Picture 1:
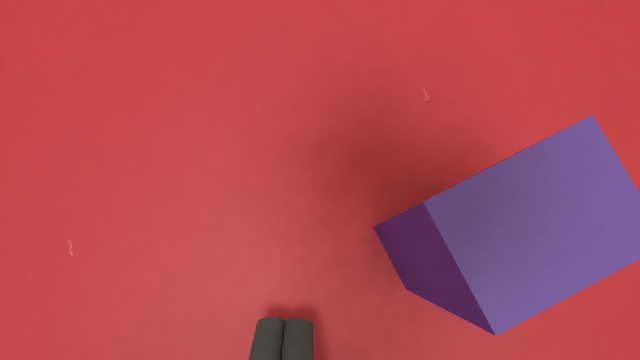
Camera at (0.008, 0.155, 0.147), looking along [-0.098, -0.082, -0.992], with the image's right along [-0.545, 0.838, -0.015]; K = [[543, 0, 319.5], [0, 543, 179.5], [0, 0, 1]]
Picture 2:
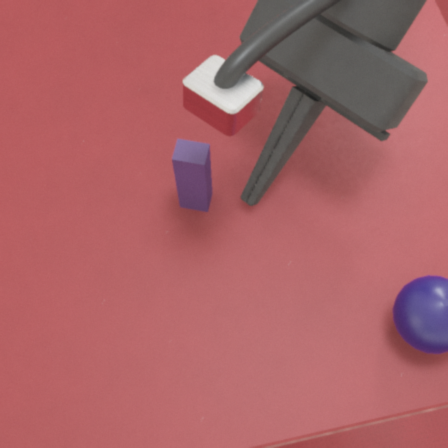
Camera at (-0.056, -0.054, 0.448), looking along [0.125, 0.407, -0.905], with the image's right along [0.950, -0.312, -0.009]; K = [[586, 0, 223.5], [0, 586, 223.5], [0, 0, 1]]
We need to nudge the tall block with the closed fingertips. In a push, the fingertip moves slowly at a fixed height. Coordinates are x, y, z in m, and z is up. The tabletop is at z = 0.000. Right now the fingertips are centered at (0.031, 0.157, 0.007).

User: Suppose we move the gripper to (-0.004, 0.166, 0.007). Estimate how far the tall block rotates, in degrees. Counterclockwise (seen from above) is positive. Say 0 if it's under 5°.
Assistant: -21
